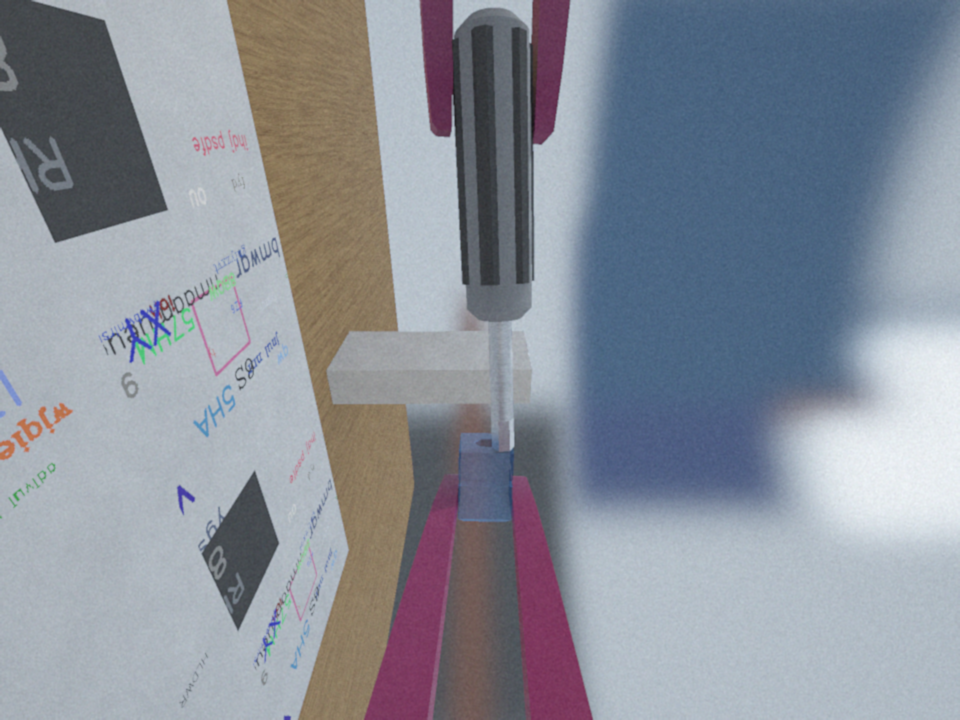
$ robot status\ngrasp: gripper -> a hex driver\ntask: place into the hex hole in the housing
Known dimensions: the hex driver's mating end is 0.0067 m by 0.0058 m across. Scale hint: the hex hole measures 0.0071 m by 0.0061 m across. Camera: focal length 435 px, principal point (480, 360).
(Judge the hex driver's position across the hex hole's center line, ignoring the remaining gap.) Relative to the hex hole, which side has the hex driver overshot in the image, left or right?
Right

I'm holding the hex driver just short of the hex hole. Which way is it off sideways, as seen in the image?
Right.

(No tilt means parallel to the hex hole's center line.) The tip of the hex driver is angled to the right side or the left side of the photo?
It is angled to the right side.

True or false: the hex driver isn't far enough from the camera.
True

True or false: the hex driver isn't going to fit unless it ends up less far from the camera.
False

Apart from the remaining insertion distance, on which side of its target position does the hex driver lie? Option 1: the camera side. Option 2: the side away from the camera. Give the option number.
1

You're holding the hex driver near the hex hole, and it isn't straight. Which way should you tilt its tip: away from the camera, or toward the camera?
toward

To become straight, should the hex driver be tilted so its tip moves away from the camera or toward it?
It should be tilted so its tip moves toward the camera.
